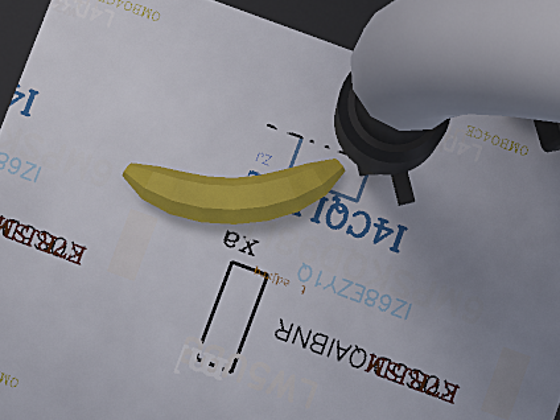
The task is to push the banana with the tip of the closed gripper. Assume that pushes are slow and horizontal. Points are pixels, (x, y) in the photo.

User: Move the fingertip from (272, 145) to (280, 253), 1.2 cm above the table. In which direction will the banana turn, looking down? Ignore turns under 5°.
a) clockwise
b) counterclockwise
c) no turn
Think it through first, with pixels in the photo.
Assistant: In the photo, it goes mostly down.
The center of mass is at (233, 192).
The push's line passes right of the center of mass.
Pushing down, right of the center of mass, turns it clockwise.
Answer: a
